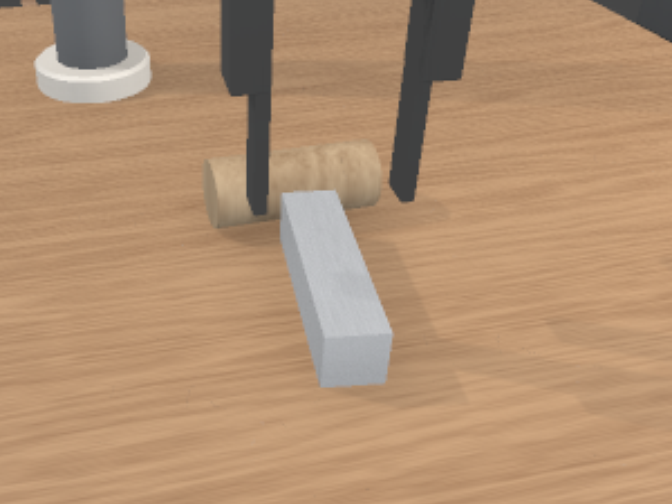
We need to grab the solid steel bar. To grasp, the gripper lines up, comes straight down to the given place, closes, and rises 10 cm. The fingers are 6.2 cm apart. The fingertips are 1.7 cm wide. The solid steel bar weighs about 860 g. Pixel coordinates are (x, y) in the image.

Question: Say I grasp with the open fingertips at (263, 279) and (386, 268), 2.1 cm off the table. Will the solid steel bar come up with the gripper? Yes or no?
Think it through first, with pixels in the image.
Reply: Way in: clear.
The fingers overlap it by 0.9 cm from their tips.
Width at the pads: 3.0 cm
Once gripped, the pads press on it head-on.
Weight: about 860 g
Center of mass: (328, 278), 0.4 cm horizontally from the middle of where it's gripped
The pads can hold that.
Answer: Yes
